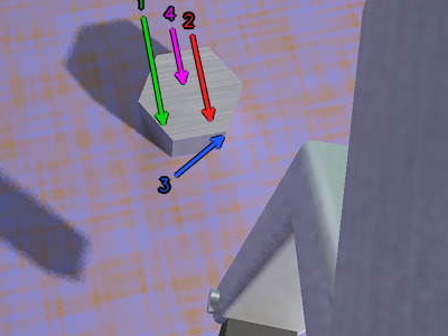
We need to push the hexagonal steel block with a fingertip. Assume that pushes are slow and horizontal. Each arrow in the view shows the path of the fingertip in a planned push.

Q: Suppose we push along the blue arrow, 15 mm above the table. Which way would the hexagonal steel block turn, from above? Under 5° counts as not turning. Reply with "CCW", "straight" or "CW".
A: CCW
